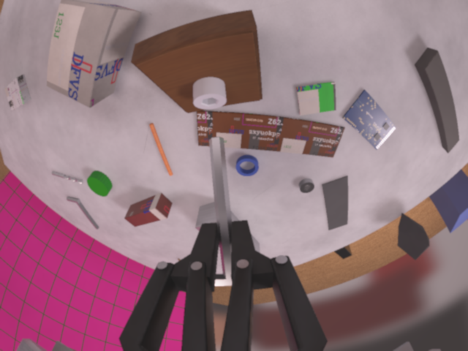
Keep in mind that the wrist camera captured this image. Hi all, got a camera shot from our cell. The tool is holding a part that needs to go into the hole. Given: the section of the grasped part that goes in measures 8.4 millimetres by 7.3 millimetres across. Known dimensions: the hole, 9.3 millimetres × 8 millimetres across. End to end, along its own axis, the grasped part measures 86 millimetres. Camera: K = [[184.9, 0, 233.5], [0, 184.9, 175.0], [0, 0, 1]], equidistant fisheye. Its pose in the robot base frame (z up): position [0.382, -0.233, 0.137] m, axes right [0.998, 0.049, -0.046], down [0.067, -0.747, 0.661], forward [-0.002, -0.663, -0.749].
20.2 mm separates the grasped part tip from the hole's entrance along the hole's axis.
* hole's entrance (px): (209, 102)
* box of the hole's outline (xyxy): [202, 98, 217, 105]
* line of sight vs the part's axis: 73.2 degrees
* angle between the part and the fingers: 64.8 degrees
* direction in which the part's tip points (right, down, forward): [-0.10, -0.99, 0.08]
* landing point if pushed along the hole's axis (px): (213, 106)
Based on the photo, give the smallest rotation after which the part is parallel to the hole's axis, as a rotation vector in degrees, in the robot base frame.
[0, 0, 0]
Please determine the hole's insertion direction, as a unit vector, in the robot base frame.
[-0.17, 0.68, -0.71]
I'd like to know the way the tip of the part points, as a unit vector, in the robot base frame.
[-0.17, 0.68, -0.71]
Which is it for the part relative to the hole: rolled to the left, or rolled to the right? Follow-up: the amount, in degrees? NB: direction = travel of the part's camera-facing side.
Can't tell exactly from this view: probably between 11.0 degrees left and 21.0 degrees right. I'd look again from closer, or from another side.
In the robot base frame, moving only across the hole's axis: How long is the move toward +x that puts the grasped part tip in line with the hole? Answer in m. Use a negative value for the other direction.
-0.0016
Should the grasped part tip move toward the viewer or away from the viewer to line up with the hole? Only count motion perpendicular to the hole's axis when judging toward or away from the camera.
toward
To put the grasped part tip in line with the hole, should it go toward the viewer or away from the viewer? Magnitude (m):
toward, 0.0064 m
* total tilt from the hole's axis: 0.0 degrees
